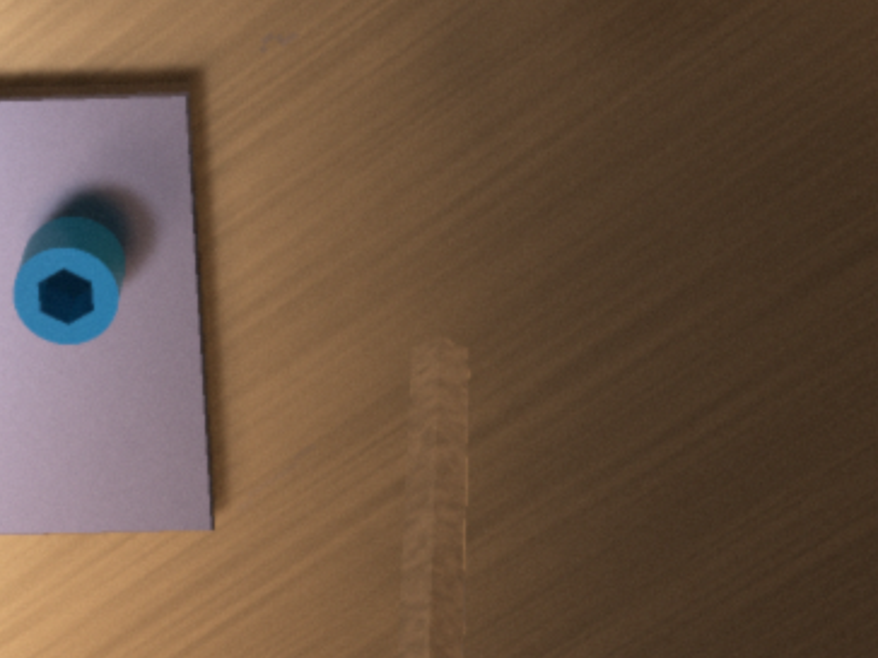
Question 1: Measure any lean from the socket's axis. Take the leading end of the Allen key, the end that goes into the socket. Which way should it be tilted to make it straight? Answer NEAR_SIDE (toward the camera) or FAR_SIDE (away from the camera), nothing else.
FAR_SIDE
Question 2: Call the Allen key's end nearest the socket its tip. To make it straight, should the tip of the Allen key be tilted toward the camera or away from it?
The tip should be tilted 11° away from the camera.
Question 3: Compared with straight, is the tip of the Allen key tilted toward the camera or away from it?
The tip is tilted 11° toward the camera.
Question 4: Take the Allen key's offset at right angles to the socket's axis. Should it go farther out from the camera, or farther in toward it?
Farther out from the camera, 8.4 mm.
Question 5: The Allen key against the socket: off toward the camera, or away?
toward the camera
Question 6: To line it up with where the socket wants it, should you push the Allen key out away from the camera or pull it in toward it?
Push out
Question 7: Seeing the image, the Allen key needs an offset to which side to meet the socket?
The left
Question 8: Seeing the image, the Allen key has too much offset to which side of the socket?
The right
